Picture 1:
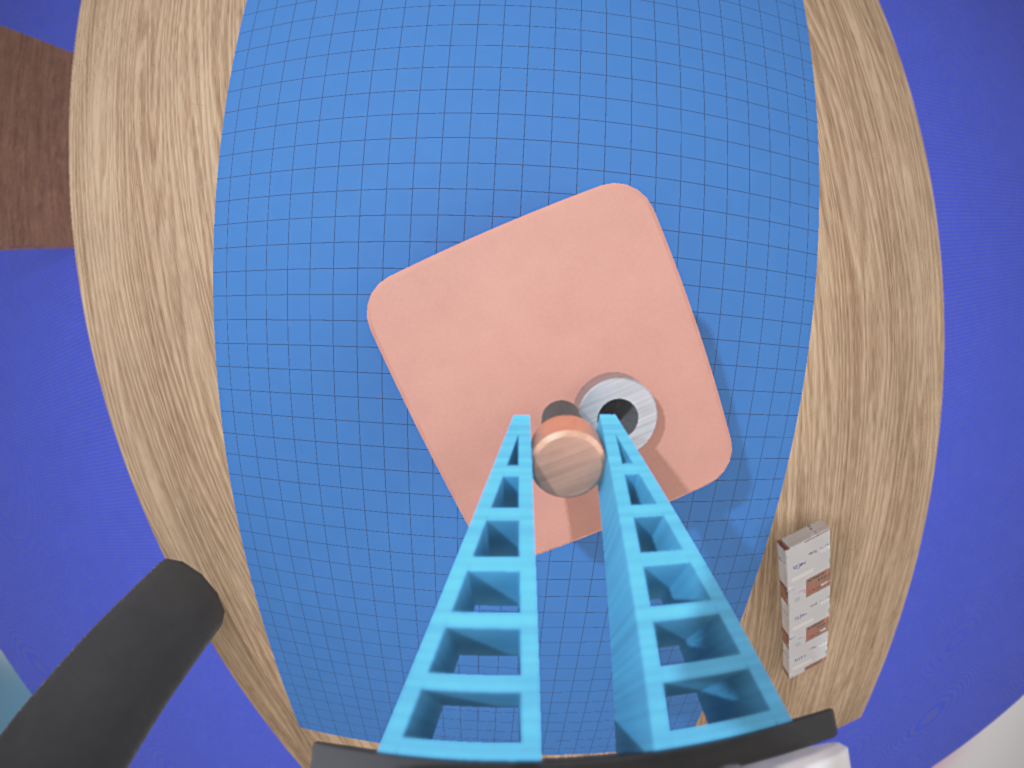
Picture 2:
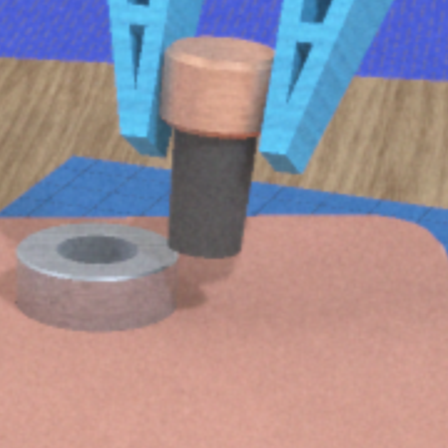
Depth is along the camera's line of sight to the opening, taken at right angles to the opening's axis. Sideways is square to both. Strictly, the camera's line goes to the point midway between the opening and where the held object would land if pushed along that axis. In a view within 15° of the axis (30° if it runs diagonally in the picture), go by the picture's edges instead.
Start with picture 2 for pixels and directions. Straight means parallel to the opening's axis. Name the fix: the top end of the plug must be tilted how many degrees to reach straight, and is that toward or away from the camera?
3.1 degrees toward the camera
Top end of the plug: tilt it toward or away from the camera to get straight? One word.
toward
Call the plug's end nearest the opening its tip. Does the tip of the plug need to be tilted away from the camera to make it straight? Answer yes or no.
yes
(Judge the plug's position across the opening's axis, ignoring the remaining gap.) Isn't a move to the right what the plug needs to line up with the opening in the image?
No
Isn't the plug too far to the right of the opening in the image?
Yes
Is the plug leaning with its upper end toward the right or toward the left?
Its upper end is leaning toward the right.
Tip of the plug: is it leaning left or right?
Left.
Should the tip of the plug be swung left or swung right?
It should be swung right.
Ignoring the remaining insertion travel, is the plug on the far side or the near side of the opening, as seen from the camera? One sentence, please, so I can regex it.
It is on the near side.
